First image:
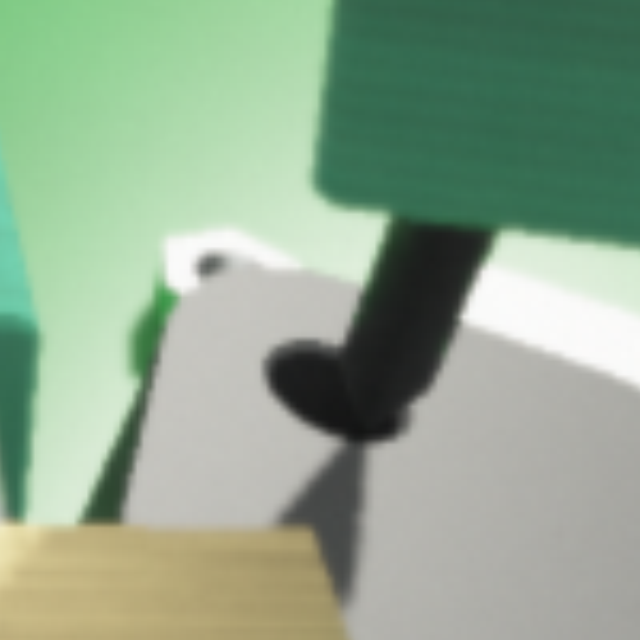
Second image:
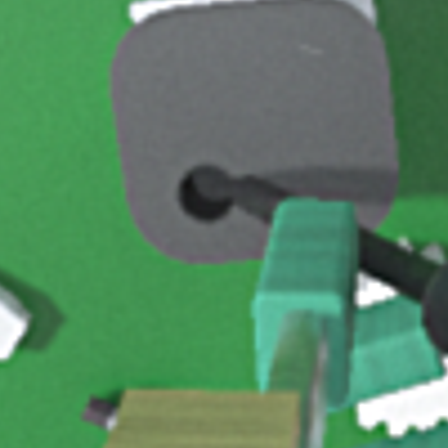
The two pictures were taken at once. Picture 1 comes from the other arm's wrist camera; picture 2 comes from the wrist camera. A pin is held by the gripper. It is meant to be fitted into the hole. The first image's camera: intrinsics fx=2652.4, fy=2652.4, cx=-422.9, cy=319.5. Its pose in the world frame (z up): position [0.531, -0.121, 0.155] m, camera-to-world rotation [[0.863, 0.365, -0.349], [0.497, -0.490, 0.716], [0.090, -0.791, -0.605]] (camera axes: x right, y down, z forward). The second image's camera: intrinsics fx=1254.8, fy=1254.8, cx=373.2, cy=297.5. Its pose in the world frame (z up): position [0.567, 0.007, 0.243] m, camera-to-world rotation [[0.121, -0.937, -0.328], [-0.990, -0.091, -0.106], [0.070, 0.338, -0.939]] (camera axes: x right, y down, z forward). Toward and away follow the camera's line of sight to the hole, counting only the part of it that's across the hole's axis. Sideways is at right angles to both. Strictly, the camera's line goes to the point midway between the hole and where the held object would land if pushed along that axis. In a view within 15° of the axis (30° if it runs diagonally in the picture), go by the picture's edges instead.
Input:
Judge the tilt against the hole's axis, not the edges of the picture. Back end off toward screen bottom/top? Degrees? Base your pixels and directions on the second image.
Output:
Toward screen bottom, 5°

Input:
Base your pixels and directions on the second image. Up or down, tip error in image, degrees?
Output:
Up 5°

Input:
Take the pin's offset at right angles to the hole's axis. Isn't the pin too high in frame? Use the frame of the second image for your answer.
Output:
Yes

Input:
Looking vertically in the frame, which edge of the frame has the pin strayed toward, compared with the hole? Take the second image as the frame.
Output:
The top edge

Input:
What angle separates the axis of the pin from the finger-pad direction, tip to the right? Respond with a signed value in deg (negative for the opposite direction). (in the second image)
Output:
-33

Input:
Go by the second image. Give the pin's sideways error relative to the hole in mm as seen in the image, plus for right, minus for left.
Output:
+2.6 mm

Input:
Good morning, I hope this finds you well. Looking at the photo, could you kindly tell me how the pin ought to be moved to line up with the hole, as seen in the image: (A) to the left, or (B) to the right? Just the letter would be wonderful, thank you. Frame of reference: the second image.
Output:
A

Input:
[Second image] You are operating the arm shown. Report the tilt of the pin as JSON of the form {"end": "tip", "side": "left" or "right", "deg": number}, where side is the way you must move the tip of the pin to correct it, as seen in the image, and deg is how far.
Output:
{"end": "tip", "side": "right", "deg": 27}
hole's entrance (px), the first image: (337, 390)
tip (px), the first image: (363, 424)
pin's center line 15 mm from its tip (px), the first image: (412, 304)
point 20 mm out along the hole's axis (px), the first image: (475, 122)
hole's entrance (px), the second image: (208, 194)
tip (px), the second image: (225, 181)
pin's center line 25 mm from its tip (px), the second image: (303, 220)
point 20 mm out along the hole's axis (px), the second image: (197, 215)
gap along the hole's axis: 0.3 mm
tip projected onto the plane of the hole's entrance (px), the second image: (225, 181)
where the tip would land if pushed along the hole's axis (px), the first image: (361, 428)

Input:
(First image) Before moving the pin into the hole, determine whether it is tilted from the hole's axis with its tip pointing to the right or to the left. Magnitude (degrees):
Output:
3° right
